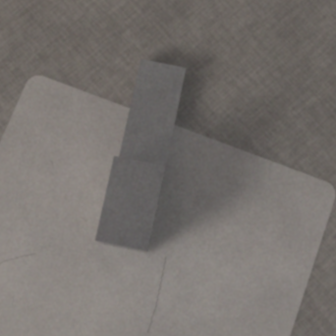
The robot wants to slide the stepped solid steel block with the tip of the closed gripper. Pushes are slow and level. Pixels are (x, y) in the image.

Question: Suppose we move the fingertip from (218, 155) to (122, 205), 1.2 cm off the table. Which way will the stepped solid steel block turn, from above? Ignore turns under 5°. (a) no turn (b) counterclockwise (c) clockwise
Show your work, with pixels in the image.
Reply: In the image, it goes mostly left.
The center of mass is at (137, 183).
The push's line passes below the center of mass.
Pushing left, below the center of mass, turns it clockwise.
Answer: c
